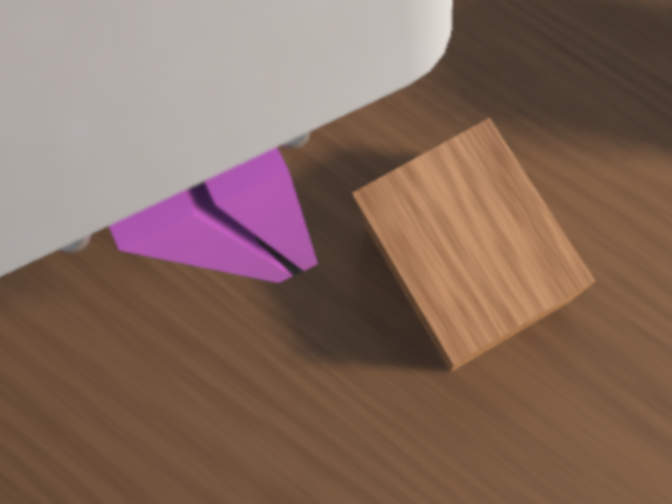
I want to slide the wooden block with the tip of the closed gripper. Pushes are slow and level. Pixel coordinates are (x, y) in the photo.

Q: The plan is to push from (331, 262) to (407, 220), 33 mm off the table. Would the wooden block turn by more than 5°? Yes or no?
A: Yes
